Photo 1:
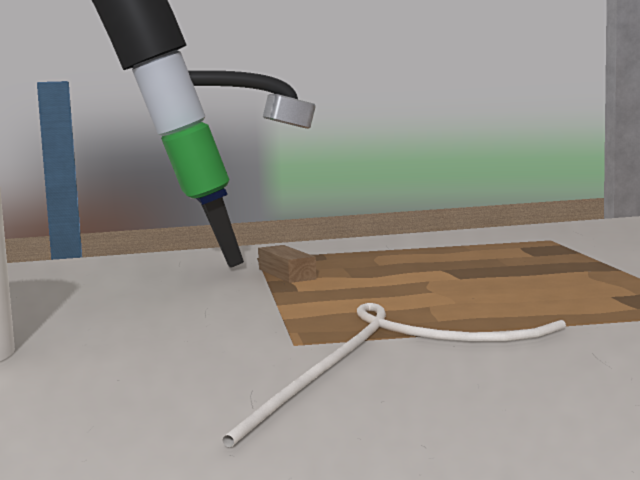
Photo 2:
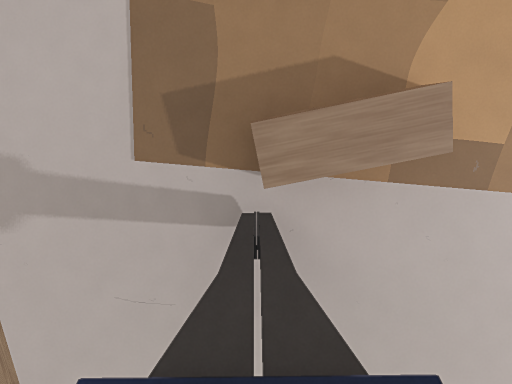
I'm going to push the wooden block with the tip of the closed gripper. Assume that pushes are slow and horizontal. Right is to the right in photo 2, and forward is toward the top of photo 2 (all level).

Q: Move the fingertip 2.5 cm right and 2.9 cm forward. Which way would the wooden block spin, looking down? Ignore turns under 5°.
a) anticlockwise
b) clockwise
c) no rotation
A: b

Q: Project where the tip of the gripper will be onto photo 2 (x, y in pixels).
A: [315, 160]

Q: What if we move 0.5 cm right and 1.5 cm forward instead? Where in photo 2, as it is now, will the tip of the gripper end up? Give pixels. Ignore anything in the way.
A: [267, 193]
